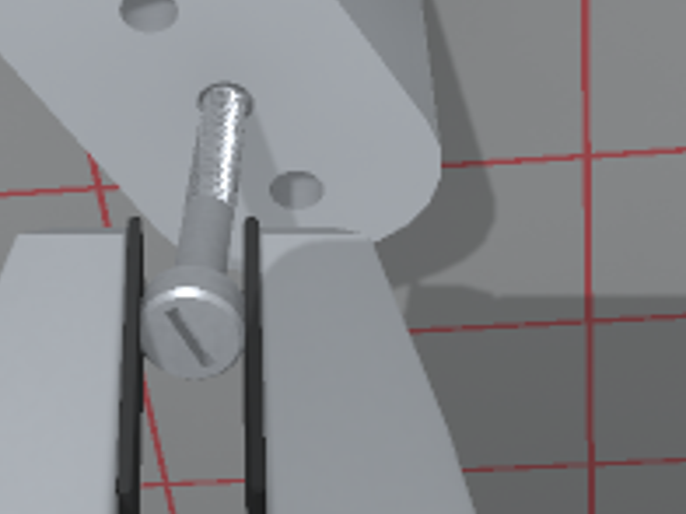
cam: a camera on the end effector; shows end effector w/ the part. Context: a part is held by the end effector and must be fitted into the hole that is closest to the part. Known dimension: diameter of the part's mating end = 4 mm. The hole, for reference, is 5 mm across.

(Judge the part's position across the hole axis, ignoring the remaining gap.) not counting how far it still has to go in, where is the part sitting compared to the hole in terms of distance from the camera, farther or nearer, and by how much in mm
nearer, 1.5 mm
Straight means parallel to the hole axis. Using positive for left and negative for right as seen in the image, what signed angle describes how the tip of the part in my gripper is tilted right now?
-4°
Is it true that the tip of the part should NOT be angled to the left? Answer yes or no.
no
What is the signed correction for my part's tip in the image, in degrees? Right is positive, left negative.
-4°
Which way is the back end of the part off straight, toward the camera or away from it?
Toward the camera, by 12°.
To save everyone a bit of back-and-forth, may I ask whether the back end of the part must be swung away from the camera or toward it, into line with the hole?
Away
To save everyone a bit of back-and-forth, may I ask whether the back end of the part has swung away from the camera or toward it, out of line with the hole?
Toward
